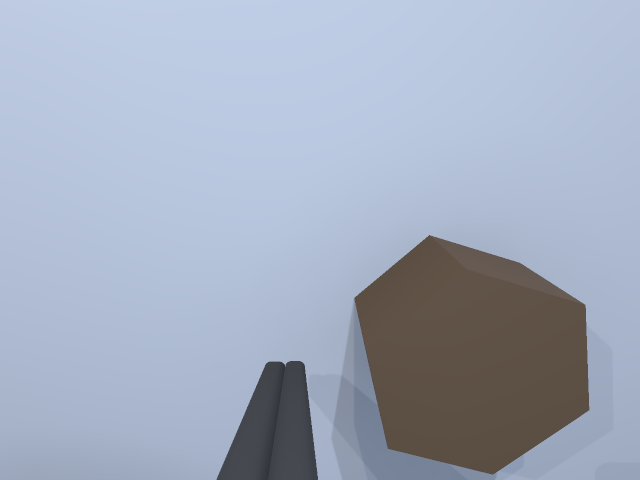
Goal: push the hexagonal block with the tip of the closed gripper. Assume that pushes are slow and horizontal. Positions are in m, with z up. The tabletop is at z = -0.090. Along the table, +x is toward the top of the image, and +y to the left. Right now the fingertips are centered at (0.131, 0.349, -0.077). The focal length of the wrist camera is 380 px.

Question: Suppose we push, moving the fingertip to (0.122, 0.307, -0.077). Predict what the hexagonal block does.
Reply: It slides, and turns counterclockwise by about 25° (seen from above).

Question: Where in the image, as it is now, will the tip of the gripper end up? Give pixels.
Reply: (417, 396)

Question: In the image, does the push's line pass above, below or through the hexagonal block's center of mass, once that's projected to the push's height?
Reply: Below it
